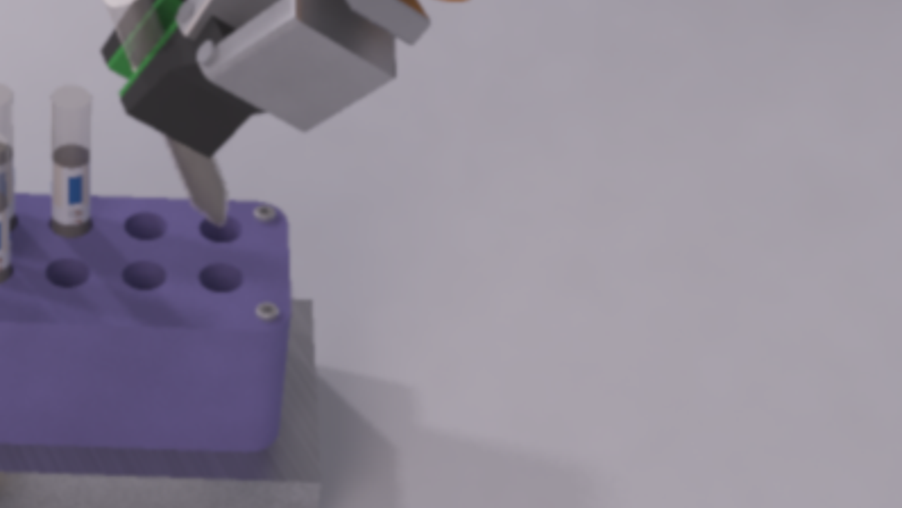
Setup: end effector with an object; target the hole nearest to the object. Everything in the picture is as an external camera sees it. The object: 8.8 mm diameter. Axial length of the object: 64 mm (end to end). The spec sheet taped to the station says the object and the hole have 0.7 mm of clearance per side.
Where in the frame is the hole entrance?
(221, 278)

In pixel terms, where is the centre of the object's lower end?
(220, 223)

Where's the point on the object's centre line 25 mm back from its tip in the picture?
(185, 138)

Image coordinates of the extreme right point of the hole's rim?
(243, 279)

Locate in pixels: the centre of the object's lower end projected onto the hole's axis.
(224, 223)

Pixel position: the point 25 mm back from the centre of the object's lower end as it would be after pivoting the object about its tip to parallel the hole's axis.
(227, 130)

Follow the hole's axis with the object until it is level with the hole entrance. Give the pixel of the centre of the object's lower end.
(217, 277)

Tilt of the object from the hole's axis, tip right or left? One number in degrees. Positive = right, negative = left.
20

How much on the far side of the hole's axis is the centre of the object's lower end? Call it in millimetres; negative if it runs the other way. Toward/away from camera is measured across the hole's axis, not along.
0.1

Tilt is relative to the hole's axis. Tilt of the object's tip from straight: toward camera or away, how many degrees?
Away, 4°

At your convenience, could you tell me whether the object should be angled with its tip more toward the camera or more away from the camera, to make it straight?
Toward

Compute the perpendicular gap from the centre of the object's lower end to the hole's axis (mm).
0.9
